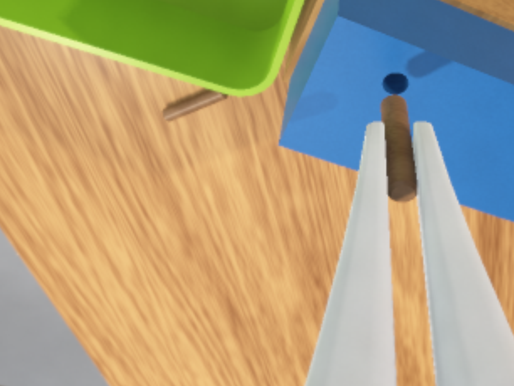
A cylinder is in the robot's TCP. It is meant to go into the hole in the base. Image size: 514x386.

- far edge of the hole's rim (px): [396, 94]
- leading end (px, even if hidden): [393, 103]
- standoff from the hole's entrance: 8.5 mm
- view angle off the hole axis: 34°
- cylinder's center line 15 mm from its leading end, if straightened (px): [395, 147]
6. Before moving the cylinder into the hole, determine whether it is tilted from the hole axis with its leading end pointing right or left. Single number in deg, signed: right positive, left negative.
-2
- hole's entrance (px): [395, 83]
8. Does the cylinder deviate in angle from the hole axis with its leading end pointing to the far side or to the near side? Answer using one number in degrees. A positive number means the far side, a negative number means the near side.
-1
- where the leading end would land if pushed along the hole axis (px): [392, 82]
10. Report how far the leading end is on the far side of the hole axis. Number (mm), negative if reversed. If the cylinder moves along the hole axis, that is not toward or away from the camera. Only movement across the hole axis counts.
-0.5
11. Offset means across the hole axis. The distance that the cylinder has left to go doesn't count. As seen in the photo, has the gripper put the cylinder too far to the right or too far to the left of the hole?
It has put it too far to the left.
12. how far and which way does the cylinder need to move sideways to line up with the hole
0.8 mm right
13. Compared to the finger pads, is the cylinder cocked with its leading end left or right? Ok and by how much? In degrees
1° left
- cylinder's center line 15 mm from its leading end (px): [398, 148]
